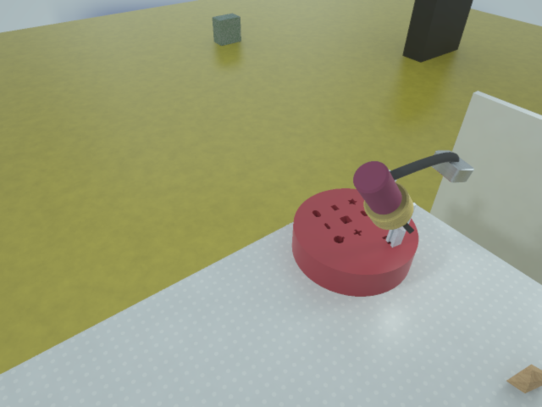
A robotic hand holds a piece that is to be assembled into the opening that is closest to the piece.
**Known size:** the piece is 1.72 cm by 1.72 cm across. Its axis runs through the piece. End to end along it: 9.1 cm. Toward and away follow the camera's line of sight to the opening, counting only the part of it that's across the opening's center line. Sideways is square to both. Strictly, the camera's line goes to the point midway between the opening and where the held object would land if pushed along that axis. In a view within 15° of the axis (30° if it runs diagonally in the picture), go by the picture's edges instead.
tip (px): (393, 242)
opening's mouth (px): (389, 239)
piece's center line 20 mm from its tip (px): (396, 234)
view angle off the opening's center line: 47 degrees
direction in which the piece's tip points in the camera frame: [-0.03, 0.71, 0.71]
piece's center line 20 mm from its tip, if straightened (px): (395, 233)
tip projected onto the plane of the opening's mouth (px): (392, 243)
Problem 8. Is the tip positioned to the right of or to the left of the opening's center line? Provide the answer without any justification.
right
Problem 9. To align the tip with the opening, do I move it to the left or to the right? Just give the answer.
left
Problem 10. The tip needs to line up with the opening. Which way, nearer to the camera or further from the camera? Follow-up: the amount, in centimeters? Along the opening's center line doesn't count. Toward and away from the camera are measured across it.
Hard to tell from this view: somewhere between 0.20 cm nearer and 0.90 cm further. I'd look again from closer, or from another side.
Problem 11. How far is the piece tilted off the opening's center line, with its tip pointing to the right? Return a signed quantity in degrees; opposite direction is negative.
-3
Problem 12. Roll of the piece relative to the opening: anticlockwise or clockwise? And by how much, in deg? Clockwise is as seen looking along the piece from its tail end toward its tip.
Can't tell exactly from this view: probably between 14 degrees clockwise and 19 degrees anticlockwise. A closer look or another angle would help.
